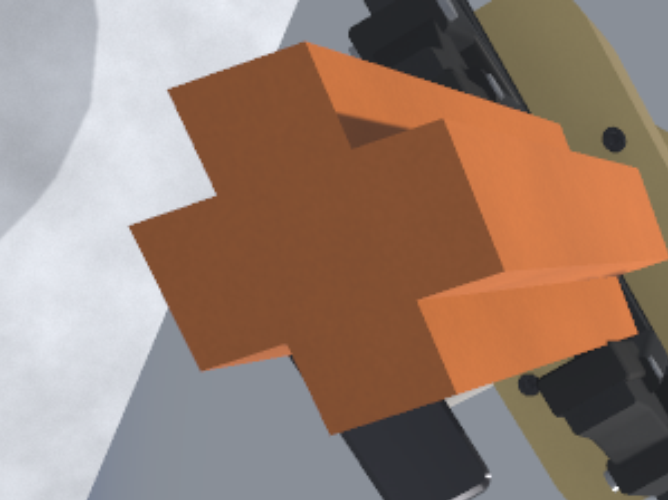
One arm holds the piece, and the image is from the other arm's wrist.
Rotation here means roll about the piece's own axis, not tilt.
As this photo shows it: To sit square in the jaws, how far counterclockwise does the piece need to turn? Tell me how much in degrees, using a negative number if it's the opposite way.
+11

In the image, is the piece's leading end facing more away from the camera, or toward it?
Toward
